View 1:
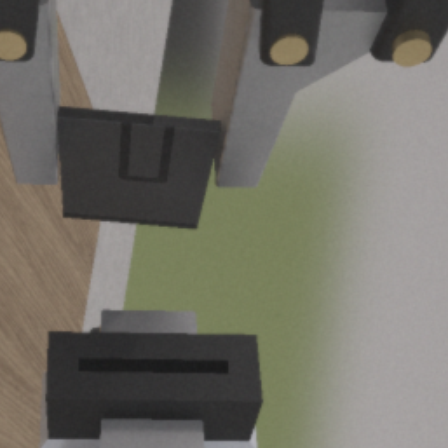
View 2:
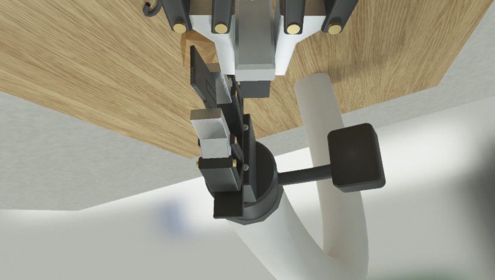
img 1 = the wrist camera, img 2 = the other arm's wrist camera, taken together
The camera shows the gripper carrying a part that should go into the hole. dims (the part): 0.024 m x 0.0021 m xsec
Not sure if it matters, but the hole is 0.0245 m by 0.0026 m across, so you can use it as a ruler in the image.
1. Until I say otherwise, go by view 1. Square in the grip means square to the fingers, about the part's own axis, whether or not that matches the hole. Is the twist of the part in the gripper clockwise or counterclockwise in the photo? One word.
clockwise
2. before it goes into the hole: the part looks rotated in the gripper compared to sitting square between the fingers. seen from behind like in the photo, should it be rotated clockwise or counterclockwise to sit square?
counterclockwise
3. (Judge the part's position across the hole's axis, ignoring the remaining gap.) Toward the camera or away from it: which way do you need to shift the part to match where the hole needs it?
Toward
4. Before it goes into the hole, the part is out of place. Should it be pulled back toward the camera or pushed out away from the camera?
Pulled back
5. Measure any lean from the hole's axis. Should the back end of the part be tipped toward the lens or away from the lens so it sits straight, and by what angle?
Away from the lens, 14°
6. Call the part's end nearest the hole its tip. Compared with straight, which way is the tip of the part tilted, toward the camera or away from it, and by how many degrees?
Away from the camera, 14°
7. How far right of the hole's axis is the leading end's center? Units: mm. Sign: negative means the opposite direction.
-6.3
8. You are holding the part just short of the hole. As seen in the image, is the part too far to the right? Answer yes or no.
No
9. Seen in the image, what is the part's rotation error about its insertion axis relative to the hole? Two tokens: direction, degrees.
clockwise 5
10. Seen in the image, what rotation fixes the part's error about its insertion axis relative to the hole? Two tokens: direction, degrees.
anticlockwise 5
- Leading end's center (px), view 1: (130, 218)
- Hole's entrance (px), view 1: (153, 365)
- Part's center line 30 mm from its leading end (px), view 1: (138, 126)
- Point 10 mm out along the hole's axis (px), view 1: (158, 331)
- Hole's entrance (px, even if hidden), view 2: (254, 67)
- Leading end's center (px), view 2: (192, 63)
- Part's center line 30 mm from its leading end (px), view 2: (213, 96)
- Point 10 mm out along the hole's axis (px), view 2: (254, 79)
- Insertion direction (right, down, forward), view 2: [-0.05, -0.43, -0.90]
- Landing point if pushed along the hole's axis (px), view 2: (191, 63)
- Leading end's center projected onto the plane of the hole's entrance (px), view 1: (130, 220)
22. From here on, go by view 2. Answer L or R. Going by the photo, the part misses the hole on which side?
L
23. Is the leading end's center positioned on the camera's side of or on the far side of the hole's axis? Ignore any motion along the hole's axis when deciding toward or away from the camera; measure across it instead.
Far side
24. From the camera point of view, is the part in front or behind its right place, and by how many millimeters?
Behind, 7.7 mm
